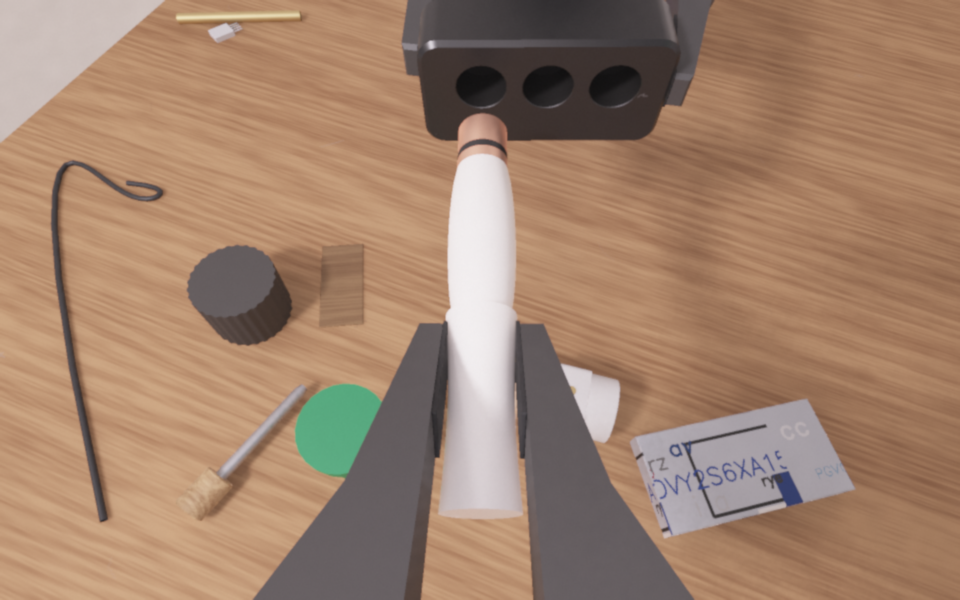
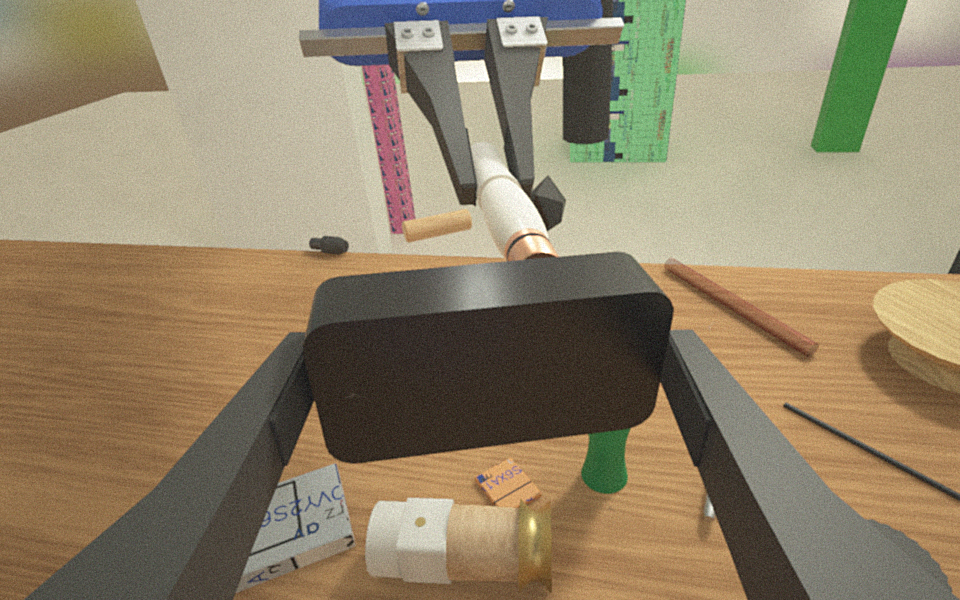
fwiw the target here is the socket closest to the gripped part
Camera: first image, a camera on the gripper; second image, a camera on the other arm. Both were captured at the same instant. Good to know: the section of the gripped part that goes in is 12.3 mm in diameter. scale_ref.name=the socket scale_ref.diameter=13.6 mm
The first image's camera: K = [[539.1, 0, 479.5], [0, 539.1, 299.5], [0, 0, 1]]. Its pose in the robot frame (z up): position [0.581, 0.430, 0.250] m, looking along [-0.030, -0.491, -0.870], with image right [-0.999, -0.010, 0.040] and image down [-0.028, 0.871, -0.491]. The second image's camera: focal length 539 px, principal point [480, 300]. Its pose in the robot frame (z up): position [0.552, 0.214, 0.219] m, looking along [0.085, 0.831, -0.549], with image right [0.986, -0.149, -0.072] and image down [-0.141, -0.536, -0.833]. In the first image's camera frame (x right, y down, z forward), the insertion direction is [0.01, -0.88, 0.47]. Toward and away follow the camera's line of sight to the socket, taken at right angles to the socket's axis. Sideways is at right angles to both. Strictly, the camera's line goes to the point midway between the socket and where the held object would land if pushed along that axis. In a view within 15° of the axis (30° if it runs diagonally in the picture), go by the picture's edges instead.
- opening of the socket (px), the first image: [481, 87]
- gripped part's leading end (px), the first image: [482, 131]
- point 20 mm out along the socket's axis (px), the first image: [480, 143]
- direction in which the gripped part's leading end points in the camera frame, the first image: [0.01, -0.88, 0.47]
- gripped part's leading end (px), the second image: [539, 273]
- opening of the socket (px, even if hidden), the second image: [559, 308]
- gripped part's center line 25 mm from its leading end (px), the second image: [517, 231]
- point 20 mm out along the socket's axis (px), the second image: [537, 266]
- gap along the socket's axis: 16 mm
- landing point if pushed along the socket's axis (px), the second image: [557, 308]
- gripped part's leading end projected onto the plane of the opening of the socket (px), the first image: [483, 87]
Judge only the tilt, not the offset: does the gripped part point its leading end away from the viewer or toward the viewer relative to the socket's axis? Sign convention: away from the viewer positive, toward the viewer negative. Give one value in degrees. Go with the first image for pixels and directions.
0
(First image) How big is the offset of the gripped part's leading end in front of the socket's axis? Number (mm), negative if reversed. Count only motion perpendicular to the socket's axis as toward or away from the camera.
0
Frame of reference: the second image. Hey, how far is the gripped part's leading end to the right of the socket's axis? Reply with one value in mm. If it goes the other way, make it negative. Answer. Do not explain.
0
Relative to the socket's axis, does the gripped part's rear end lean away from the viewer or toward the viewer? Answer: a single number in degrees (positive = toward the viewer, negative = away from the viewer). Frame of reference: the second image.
0
